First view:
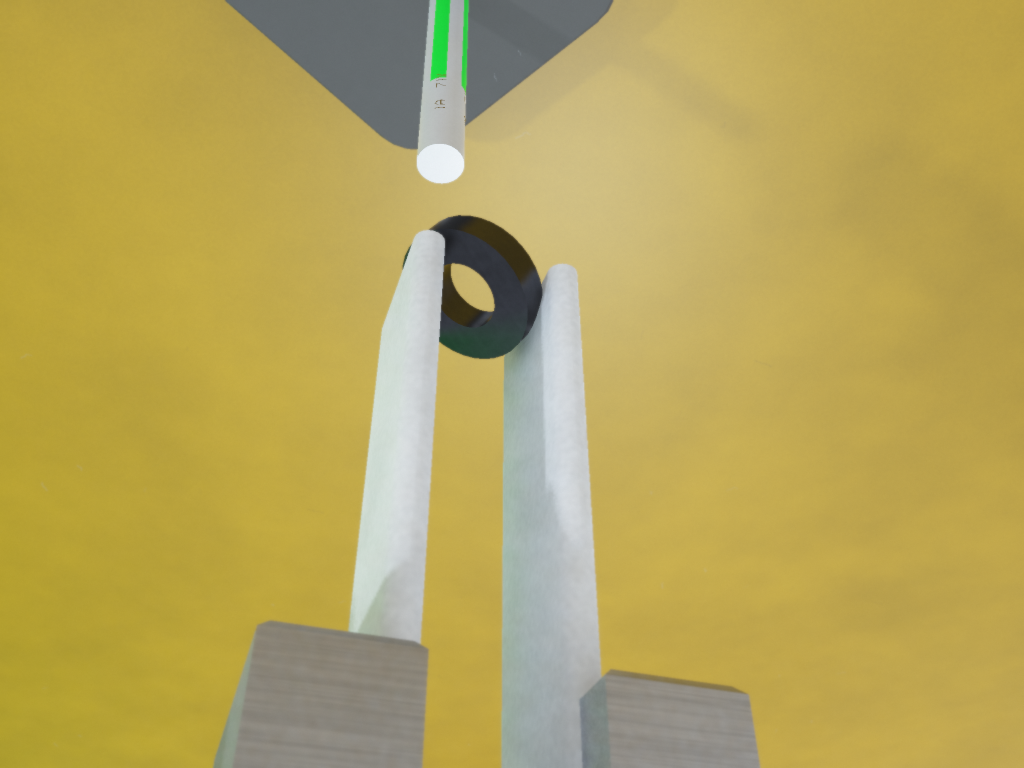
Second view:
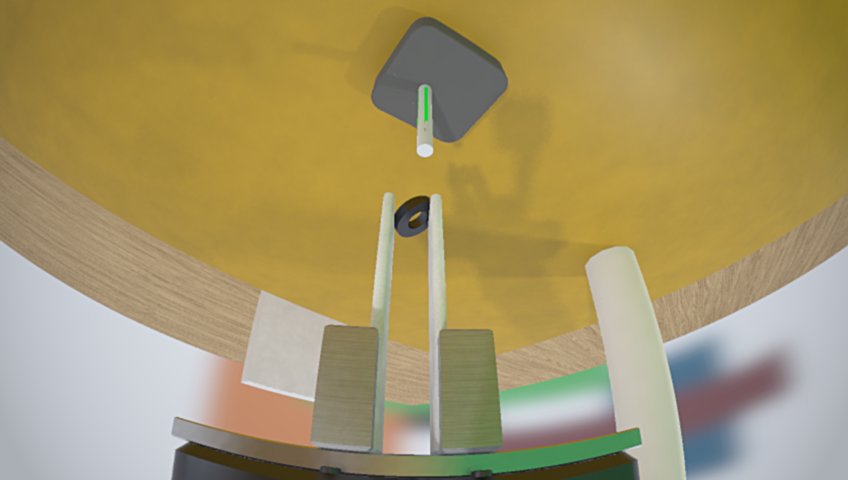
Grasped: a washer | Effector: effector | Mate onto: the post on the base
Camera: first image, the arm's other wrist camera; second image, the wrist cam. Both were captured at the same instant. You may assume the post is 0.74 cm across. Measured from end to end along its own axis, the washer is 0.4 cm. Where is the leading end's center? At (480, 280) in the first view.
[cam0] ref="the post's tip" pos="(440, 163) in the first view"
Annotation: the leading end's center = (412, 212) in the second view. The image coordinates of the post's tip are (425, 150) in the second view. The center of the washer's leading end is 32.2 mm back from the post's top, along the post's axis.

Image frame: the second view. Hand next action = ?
Swing the washer's back end 32 degrees to the left, pivoting on its leading end. Shift the washer 4.9 mm to the right and 6.4 mm nearer to the camera. Then push it straight on.

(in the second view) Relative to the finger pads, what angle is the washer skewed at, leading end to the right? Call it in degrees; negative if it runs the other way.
-32
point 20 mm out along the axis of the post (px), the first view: (435, 247)
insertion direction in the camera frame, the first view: [-0.02, -0.74, 0.67]
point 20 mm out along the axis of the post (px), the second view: (425, 180)
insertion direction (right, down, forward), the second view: [0.00, -0.80, 0.60]
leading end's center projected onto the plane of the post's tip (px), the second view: (414, 161)
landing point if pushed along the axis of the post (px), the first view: (481, 138)

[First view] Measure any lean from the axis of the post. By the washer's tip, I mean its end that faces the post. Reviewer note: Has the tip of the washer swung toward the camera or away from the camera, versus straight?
The tip has swung 10° away from the camera.

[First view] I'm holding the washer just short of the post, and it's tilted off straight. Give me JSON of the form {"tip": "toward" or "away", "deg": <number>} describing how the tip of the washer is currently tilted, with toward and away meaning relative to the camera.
{"tip": "away", "deg": 10}
